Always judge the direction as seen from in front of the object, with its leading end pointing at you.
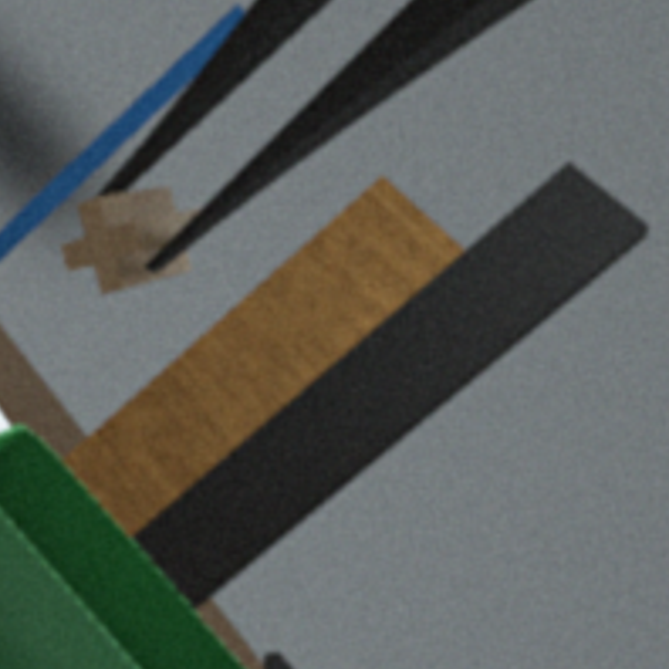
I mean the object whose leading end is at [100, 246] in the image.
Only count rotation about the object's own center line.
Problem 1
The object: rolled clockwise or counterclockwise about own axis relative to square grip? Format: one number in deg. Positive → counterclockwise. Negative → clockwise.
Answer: -30
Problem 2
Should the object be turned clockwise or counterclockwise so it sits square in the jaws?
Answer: Counterclockwise
